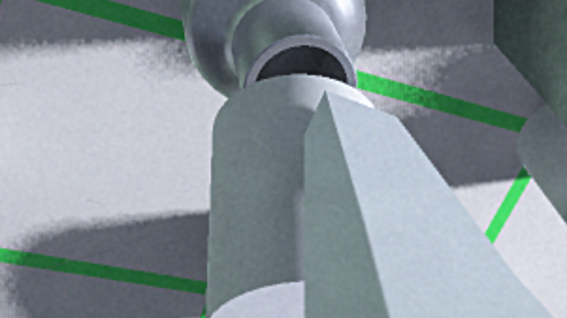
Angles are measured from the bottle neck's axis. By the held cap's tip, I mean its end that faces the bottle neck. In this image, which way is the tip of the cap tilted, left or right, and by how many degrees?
Right, 12.9 degrees

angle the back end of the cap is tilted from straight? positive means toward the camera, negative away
-15.9°

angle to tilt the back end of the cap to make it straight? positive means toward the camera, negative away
+15.9°

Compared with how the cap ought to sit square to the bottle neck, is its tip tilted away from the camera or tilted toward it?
Toward it

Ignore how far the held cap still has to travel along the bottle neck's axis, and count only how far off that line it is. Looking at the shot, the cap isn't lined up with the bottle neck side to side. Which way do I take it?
Right
